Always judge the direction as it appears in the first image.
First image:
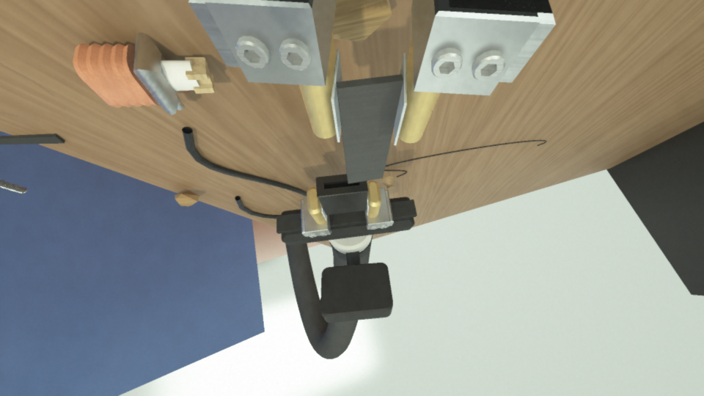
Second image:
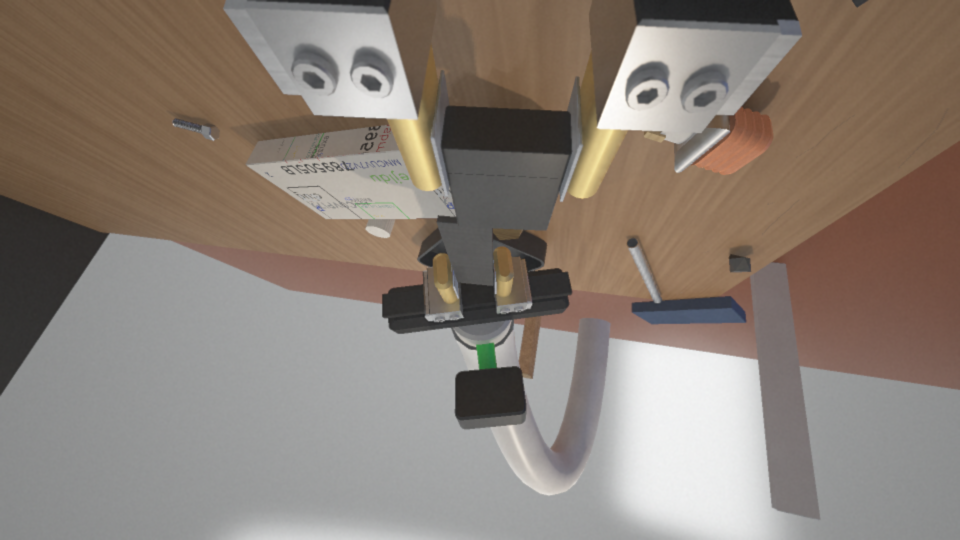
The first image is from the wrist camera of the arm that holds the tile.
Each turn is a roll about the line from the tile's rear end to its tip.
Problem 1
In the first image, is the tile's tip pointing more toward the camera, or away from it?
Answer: Away

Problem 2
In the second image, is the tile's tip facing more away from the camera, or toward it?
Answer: Toward

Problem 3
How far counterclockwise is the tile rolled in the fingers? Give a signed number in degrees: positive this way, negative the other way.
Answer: 13
